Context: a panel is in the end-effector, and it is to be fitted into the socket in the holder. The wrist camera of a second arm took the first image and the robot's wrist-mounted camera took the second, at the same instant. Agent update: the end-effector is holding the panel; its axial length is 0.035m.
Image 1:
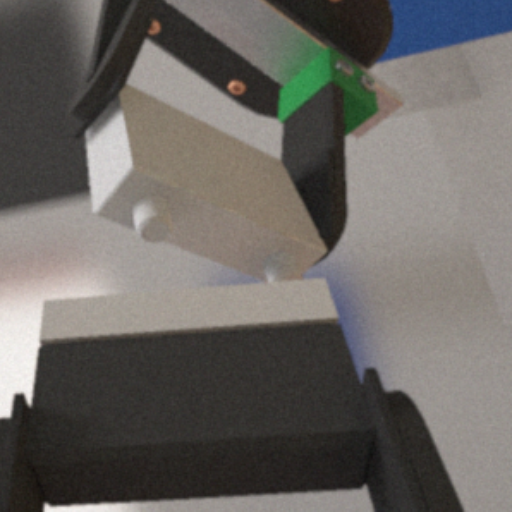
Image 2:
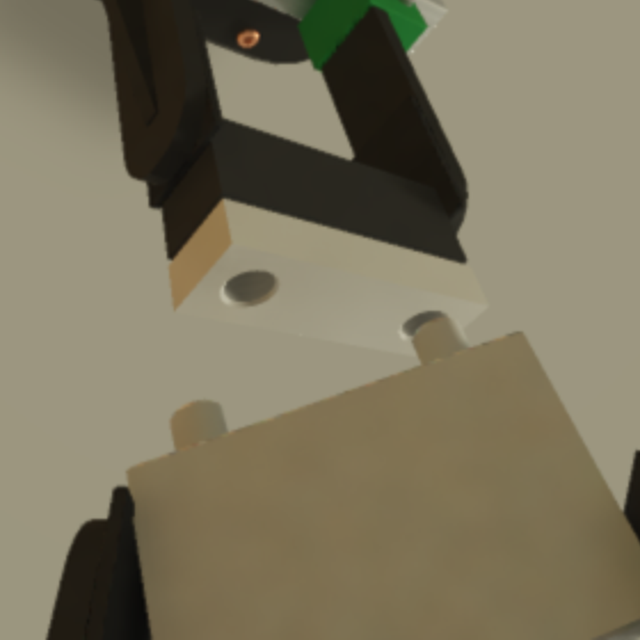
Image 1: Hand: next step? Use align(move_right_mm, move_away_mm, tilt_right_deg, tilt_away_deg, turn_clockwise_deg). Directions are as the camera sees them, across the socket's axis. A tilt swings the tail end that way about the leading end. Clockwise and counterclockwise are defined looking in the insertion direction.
align(-8.0, 0.3, 6, 0, 40)
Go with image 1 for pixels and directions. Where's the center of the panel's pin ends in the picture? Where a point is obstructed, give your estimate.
x=225, y=260
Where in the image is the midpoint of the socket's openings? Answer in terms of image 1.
x=185, y=317
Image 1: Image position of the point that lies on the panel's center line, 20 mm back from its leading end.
x=200, y=184
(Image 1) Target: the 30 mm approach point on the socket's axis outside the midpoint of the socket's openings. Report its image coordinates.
x=172, y=189
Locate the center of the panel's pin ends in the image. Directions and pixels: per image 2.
x=317, y=368
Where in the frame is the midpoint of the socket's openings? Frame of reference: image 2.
x=343, y=308
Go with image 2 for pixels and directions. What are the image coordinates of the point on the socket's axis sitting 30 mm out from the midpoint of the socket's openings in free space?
x=416, y=548
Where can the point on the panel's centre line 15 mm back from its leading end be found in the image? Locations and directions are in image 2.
x=361, y=497
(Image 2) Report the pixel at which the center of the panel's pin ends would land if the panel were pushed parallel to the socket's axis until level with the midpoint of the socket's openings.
x=298, y=296
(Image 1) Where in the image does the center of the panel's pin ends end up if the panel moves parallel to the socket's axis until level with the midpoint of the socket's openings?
x=234, y=310
